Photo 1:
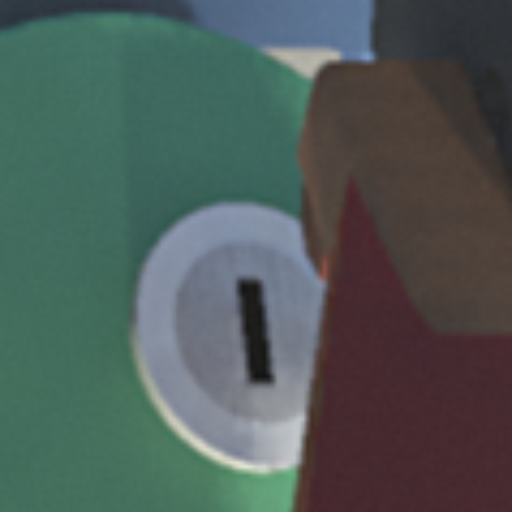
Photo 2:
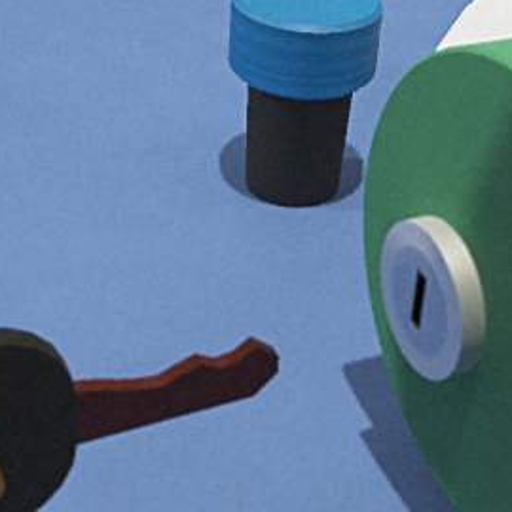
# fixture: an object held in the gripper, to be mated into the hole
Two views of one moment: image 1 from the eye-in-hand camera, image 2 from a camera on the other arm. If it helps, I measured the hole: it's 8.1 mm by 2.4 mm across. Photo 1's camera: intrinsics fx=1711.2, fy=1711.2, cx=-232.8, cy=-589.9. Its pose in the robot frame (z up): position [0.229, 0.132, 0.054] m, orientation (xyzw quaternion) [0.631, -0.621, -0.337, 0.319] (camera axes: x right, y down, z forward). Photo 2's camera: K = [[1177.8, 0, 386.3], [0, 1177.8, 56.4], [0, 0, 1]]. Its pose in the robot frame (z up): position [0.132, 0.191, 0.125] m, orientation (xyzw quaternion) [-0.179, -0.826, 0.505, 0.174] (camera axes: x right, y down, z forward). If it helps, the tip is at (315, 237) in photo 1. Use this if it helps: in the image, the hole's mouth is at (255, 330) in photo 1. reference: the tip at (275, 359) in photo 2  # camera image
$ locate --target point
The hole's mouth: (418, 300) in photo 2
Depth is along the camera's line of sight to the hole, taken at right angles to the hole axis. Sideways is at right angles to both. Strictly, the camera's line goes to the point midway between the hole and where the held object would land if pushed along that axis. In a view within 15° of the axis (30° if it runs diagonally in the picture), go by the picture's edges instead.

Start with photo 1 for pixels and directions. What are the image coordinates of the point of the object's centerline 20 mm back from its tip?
(392, 188)

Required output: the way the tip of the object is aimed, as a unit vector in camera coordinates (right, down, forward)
[0.00, 0.57, 0.82]

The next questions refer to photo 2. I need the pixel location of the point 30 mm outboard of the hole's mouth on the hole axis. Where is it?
(192, 357)

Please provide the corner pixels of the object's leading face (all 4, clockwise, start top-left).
(272, 346), (279, 356), (278, 372), (271, 361)

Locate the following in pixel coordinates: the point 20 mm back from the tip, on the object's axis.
(112, 401)

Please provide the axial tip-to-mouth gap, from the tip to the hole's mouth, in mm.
19.0

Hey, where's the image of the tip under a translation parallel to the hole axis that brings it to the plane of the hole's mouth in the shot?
(411, 323)

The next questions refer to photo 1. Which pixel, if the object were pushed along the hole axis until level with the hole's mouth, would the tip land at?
(258, 274)

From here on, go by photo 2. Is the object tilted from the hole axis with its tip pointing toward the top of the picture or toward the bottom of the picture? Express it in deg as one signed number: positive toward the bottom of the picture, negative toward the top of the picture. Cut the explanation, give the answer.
0.1

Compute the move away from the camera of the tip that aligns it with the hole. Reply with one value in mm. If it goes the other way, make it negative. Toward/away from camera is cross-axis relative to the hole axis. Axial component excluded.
-3.6

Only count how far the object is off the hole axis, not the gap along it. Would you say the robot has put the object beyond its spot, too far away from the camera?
Yes

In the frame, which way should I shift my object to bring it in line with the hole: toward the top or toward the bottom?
top

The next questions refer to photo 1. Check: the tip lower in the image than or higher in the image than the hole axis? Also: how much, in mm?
3.4 mm higher

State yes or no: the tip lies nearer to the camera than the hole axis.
no

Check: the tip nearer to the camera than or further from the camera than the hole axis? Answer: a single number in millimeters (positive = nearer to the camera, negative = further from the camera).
-2.8
